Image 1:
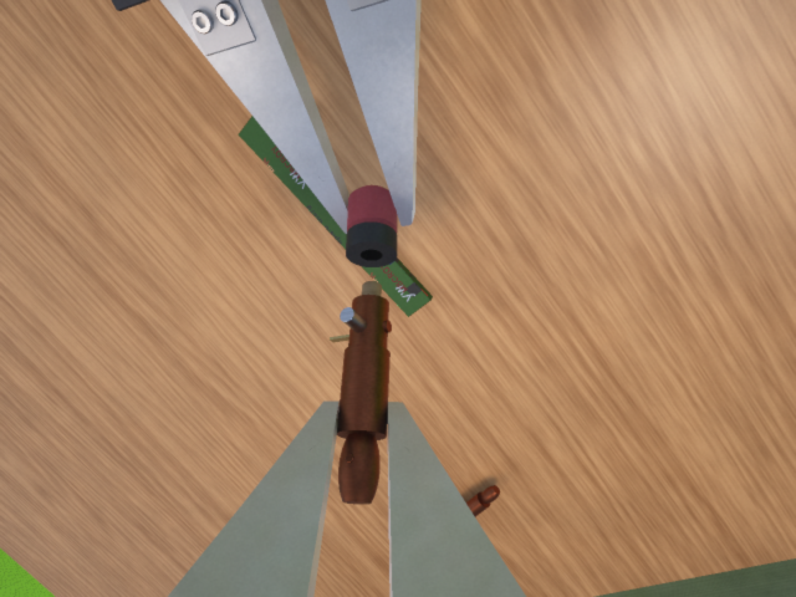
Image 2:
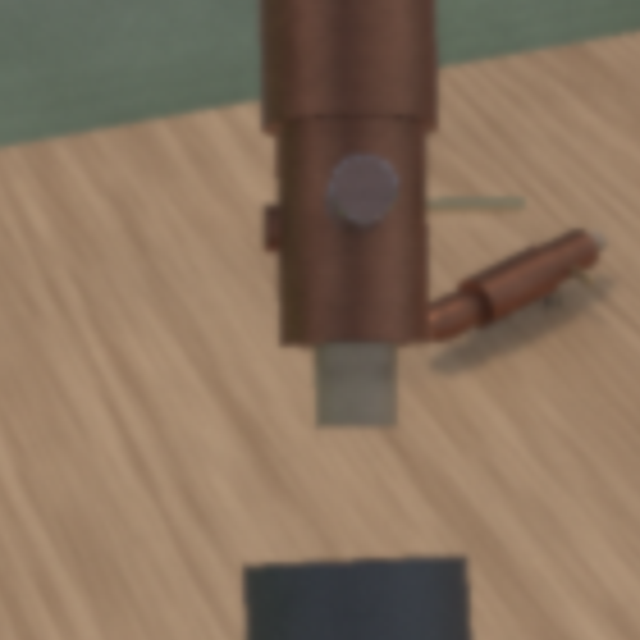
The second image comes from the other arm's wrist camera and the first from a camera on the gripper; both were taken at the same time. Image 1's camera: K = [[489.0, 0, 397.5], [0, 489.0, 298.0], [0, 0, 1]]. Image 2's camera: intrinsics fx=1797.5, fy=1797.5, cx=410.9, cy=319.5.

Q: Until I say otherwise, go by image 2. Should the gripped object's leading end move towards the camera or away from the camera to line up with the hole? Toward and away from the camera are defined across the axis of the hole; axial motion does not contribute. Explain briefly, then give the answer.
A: Image 2: leading end at [356, 427], hole at [355, 559]
Image 1: leading end at [372, 285], hole at [371, 255]
Let g be the gap along the axis, d the offset away from image 2's camera, and s the offset to the right in image 2
s ≈ 0.5 mm
In image 2 it looks 10.3 mm out along the axis: 1.0 g + 0.01 d = 10.3
In image 1 it looks 10.0 mm out along the axis: 0.86 g + 0.46 d + 0.21 s = 10.0
Solving: g = 10.3 mm, d = 2.3 mm
So: towards
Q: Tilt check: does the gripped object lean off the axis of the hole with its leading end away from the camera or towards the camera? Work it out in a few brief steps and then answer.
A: Leading end at [356, 427]
30 mm back along its center line: [348, 51]
If it were straight, that would be at [341, 56]
The difference has a component of 5.6 px towards the camera
At about 3.33 px/mm, that's 5.6 / 3.33 = 1.7 mm
Its rear end leans asin(1.7 / 30) = 3° that way, so its leading end points away from the camera
So: away
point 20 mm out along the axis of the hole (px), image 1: [370, 309]
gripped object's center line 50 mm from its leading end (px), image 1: [361, 439]
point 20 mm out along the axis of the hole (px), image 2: [345, 301]
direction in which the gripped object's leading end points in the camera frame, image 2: [0.02, 1.00, -0.06]
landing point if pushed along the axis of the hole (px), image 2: [362, 559]
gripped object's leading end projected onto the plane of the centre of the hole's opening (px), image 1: [372, 258]
